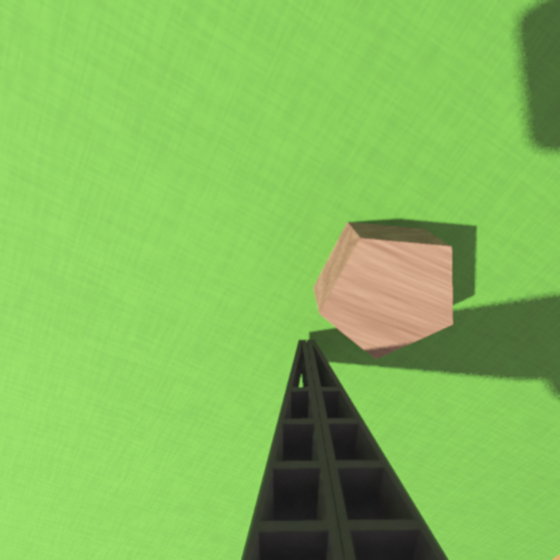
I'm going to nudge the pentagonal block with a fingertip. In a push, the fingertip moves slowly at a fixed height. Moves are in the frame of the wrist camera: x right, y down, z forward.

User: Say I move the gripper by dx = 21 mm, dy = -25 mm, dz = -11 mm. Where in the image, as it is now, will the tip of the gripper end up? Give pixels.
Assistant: (373, 286)

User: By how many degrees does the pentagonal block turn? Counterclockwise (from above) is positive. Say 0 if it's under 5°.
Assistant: 0
